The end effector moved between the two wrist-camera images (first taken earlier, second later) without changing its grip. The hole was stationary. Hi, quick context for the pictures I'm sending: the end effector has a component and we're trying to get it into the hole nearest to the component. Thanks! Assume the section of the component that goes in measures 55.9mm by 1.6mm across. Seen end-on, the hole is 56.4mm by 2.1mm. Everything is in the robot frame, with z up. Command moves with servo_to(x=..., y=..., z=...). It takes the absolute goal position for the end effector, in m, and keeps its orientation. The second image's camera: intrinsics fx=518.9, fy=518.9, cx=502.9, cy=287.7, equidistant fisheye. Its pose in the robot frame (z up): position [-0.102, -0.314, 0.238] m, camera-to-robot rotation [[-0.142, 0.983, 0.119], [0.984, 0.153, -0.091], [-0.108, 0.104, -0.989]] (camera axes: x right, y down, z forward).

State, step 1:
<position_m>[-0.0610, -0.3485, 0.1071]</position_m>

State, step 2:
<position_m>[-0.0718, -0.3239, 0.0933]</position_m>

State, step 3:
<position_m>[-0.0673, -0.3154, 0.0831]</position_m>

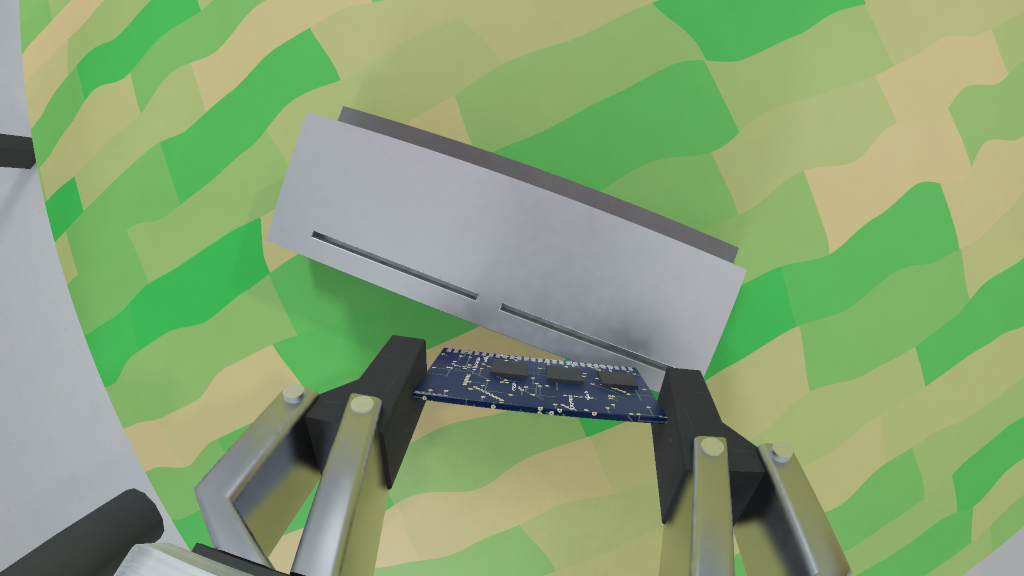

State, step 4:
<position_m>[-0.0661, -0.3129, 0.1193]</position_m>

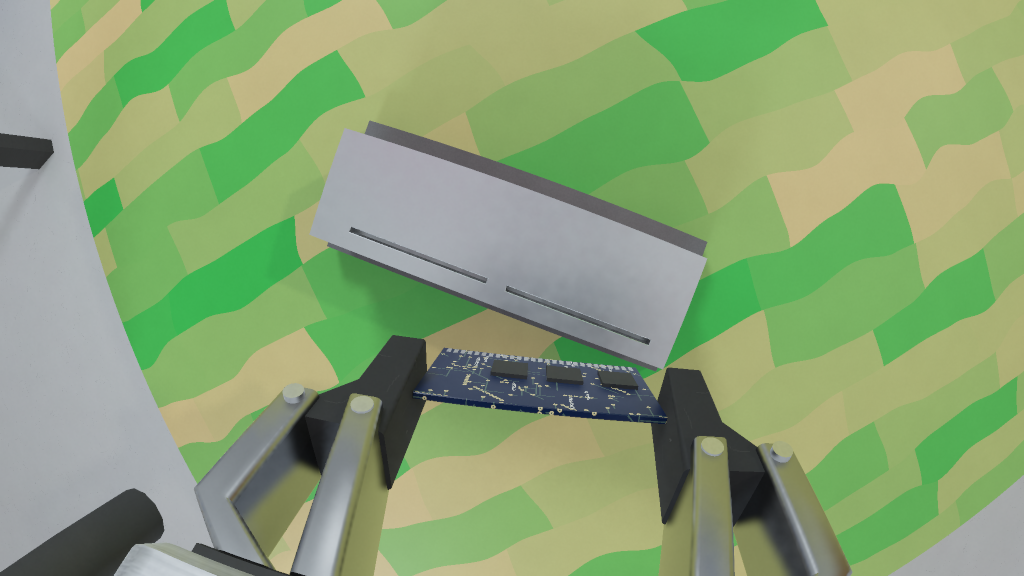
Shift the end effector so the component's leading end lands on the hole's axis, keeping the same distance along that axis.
servo_to(x=-0.0745, y=-0.3016, z=0.1193)

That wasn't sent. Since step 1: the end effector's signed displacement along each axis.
[-0.0051, 0.0356, 0.0122]
